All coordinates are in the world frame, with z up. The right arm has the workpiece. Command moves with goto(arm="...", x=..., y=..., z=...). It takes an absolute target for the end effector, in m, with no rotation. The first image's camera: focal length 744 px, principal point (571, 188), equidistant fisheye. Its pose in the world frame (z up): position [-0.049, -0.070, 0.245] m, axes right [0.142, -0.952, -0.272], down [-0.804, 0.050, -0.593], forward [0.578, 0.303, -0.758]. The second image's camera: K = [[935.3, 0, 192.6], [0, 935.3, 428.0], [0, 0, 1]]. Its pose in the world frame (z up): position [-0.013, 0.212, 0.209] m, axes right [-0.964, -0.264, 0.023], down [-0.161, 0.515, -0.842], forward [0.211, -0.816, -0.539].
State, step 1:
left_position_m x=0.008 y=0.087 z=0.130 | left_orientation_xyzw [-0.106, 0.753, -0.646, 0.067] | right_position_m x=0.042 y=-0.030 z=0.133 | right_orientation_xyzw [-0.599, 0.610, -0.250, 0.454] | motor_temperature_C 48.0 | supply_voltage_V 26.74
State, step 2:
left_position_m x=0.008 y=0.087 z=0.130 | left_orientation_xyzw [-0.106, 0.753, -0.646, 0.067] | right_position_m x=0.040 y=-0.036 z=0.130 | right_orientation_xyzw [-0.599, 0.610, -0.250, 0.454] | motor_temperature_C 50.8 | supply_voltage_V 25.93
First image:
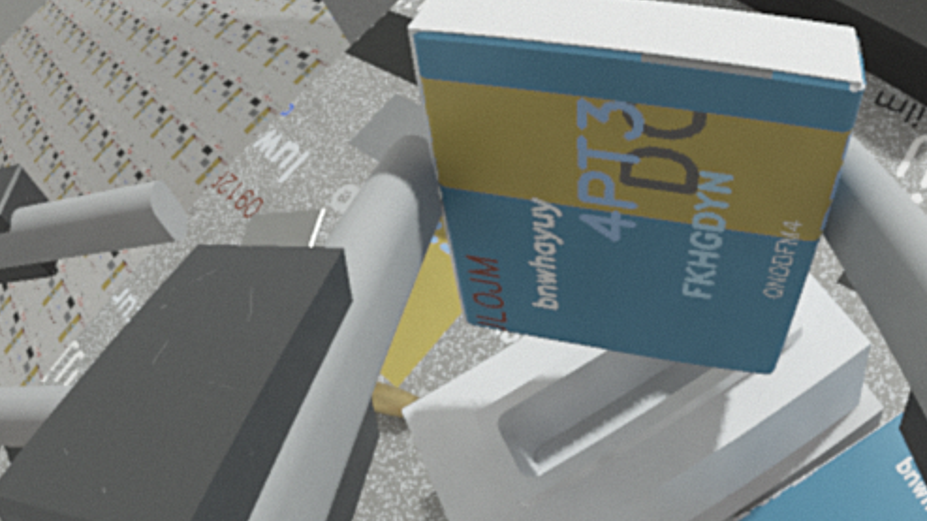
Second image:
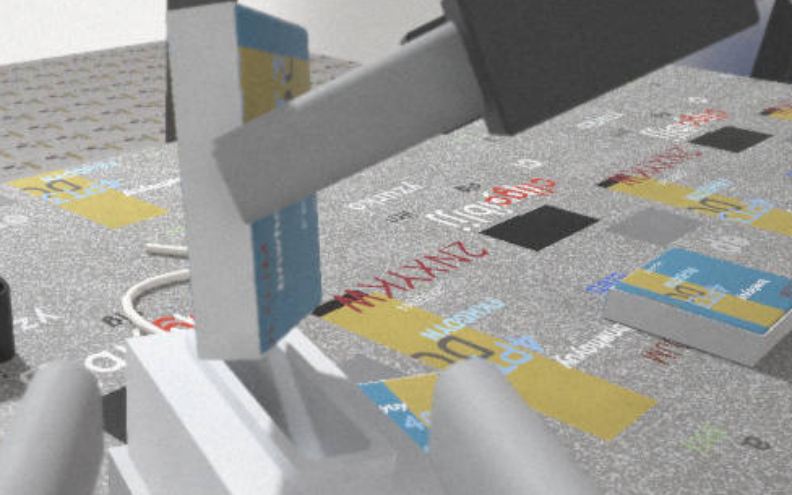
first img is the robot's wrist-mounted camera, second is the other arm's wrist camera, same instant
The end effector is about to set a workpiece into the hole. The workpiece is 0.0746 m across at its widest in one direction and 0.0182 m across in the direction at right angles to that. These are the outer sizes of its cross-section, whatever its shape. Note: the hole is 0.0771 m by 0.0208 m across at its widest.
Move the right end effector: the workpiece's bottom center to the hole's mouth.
goto(arm="right", x=0.035, y=-0.036, z=0.112)
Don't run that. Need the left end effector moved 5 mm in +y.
goto(arm="left", x=0.008, y=0.092, z=0.130)
